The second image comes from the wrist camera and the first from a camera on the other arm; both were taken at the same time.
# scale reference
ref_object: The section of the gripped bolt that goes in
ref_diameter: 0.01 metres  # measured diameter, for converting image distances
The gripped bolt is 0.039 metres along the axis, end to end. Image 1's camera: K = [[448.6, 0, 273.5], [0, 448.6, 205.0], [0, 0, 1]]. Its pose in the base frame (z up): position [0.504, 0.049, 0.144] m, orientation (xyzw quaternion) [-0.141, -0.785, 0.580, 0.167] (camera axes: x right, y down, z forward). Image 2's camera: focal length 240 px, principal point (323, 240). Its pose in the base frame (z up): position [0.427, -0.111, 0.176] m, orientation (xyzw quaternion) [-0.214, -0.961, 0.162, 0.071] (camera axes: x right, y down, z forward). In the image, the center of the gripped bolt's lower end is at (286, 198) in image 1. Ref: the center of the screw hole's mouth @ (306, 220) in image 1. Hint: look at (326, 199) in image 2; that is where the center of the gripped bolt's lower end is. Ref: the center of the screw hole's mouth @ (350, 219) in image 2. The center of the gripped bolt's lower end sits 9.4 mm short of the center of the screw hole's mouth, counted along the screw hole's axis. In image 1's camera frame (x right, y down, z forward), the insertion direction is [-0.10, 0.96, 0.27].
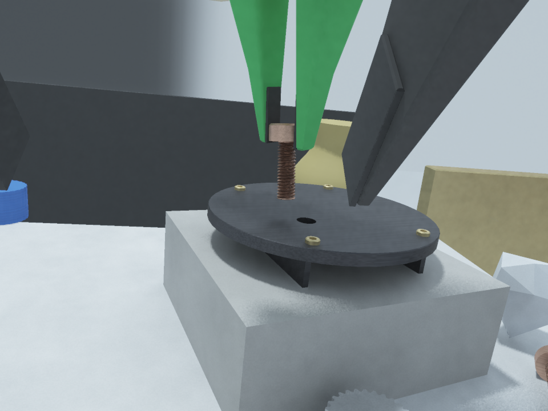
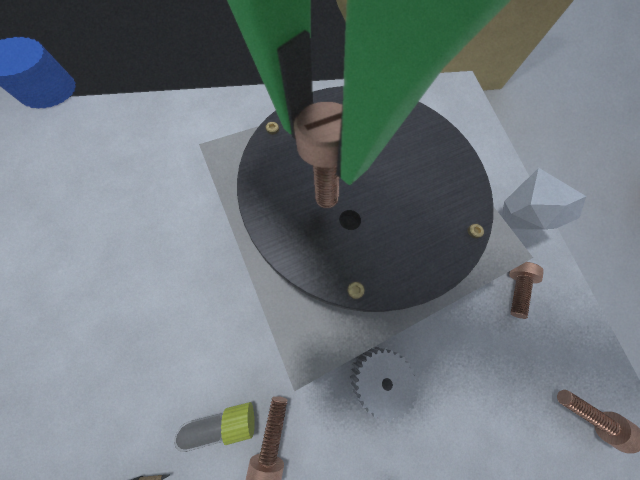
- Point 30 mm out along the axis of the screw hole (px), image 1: (313, 164)
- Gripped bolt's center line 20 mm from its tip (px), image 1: (286, 160)
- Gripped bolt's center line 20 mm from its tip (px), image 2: (326, 167)
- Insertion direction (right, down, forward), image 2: [-0.07, 0.34, 0.94]
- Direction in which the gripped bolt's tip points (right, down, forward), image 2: [0.02, 0.43, 0.90]
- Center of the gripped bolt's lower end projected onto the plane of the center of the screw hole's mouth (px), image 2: (325, 209)
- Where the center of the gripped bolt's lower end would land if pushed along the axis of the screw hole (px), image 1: (284, 215)
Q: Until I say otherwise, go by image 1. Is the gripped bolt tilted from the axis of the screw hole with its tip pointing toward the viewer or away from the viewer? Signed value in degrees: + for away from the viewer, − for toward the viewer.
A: -5.1
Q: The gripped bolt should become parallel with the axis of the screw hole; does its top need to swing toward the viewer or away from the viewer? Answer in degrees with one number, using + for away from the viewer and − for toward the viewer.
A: -5.1
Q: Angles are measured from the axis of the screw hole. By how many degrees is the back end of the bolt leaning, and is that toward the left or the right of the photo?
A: 5.2°, toward the left.
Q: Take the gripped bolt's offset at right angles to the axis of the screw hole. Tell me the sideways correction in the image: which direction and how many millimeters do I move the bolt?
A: Right, 12.0 mm
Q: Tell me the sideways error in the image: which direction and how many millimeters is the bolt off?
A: Left, 12.0 mm
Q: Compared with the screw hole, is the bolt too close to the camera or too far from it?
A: Too far
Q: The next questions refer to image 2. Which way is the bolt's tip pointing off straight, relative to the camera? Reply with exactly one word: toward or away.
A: toward
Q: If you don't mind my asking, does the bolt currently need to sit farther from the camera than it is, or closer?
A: closer
